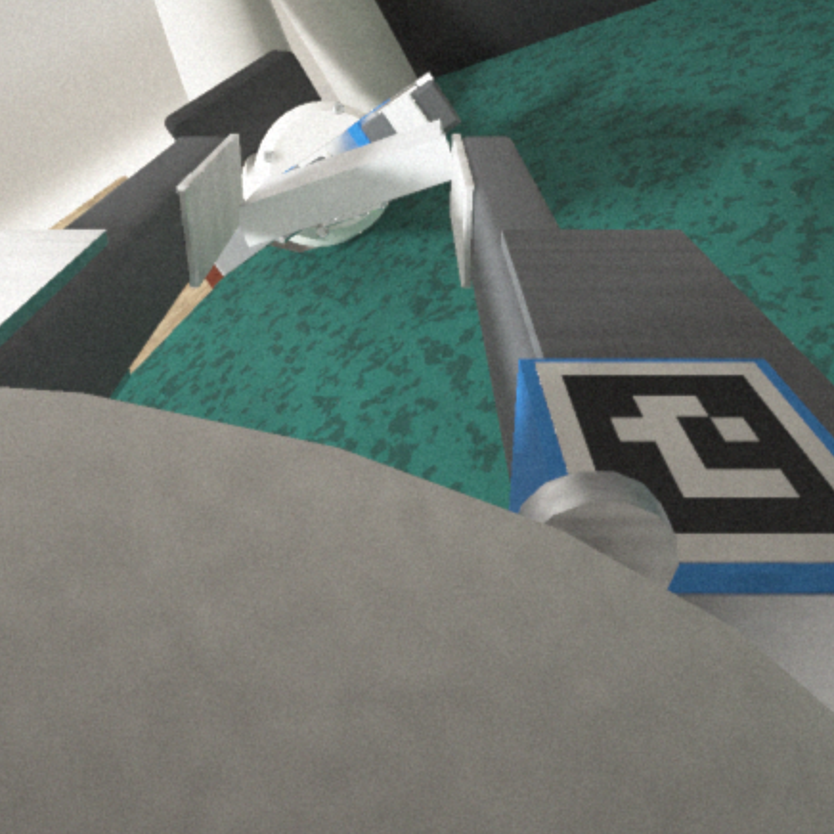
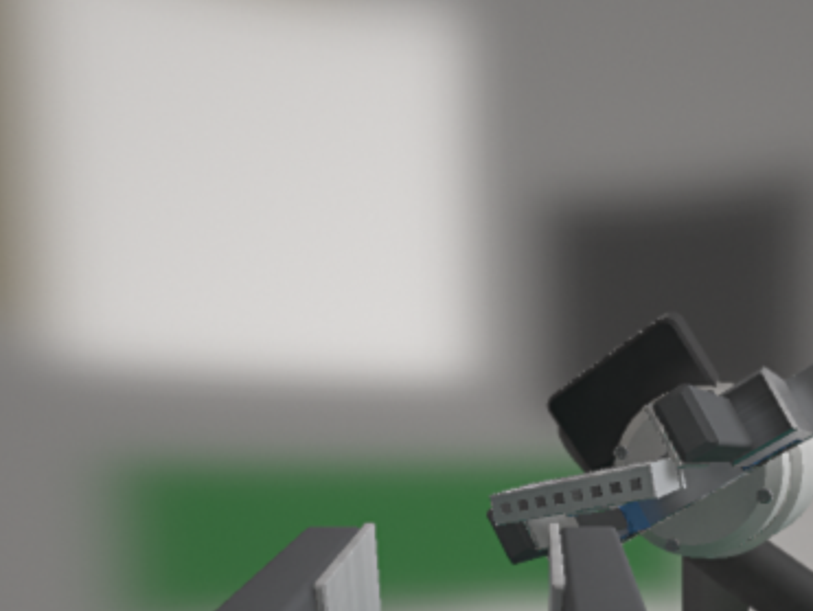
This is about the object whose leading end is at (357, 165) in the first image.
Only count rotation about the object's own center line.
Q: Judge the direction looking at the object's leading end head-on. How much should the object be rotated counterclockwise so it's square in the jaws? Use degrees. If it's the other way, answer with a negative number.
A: 19.7
